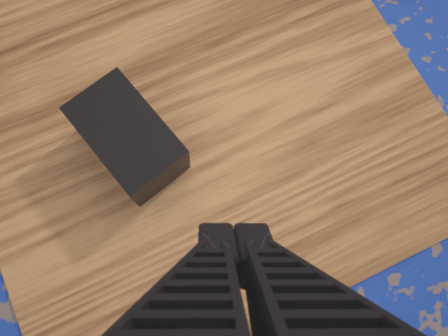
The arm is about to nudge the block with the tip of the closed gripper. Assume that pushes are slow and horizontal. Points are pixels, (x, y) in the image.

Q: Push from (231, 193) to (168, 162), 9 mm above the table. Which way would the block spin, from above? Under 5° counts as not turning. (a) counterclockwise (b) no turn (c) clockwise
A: b
